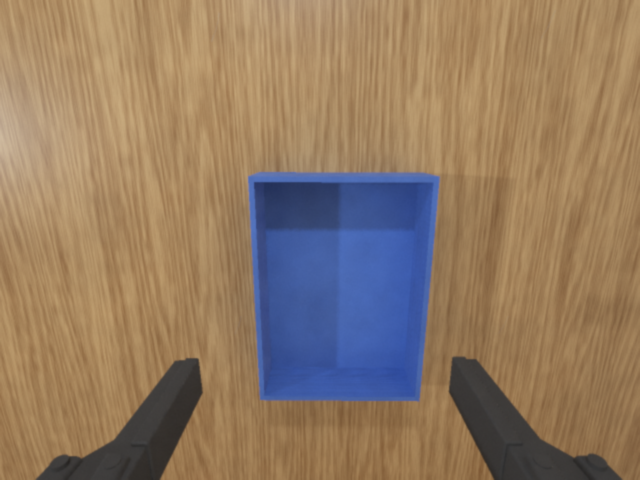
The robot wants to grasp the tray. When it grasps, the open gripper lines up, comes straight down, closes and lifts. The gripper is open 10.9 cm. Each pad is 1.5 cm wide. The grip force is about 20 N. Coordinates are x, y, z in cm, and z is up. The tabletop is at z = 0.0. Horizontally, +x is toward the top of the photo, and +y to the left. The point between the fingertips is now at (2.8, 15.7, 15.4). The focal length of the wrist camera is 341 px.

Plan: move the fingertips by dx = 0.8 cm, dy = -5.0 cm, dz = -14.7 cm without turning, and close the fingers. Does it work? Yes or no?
Yes
